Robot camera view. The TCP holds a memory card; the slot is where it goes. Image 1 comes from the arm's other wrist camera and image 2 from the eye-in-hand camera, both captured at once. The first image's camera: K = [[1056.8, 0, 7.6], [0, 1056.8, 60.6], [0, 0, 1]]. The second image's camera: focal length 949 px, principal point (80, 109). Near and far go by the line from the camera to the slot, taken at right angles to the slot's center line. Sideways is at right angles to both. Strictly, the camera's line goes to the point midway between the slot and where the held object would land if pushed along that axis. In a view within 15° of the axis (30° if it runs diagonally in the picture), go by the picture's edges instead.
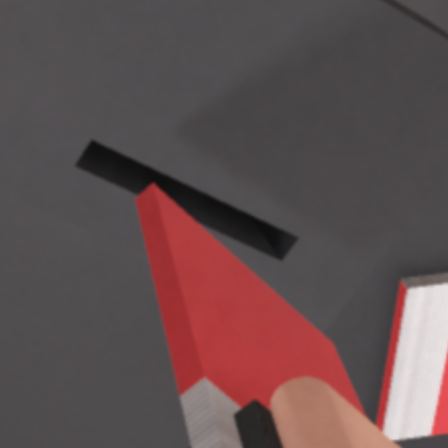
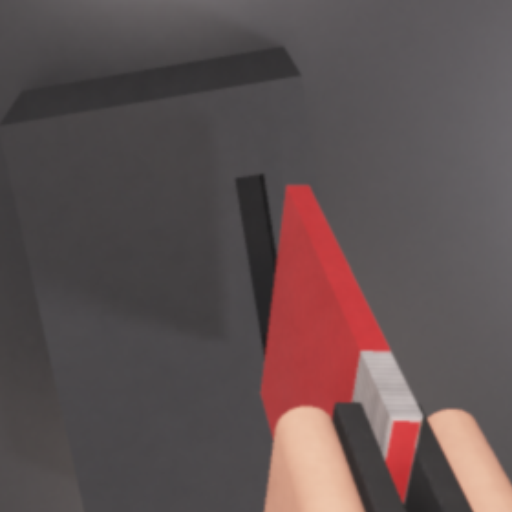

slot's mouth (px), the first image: (191, 203)
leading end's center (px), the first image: (236, 272)
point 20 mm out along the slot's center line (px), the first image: (275, 337)
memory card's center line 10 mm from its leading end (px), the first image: (261, 343)
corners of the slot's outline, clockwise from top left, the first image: (91, 139), (299, 237), (281, 261), (73, 165)
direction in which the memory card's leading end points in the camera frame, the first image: [0.00, -0.38, 0.92]
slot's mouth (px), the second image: (266, 284)
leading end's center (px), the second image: (283, 293)
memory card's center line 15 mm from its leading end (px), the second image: (319, 394)
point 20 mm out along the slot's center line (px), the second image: (288, 382)
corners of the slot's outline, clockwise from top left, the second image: (234, 178), (263, 173), (297, 385), (269, 389)
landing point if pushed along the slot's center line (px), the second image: (274, 260)
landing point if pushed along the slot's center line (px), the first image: (205, 223)
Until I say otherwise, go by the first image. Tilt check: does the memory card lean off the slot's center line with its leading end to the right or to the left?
right
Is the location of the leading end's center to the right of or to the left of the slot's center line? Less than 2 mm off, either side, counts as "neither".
neither
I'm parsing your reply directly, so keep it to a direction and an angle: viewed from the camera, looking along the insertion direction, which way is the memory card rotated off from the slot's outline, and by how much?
clockwise 13°
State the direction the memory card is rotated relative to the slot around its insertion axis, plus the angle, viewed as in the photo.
clockwise, 13°
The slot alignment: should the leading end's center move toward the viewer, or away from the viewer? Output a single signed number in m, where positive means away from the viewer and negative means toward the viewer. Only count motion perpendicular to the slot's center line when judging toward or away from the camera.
-0.0029
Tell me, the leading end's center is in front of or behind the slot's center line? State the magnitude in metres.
behind, 0.0029 m
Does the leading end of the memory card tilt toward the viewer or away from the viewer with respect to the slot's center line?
away
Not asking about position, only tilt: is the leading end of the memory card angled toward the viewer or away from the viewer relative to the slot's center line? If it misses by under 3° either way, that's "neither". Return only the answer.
away
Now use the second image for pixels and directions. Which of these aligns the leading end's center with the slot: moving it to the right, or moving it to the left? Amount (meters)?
left, 0.0014 m
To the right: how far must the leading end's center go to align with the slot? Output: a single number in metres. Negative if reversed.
-0.0014
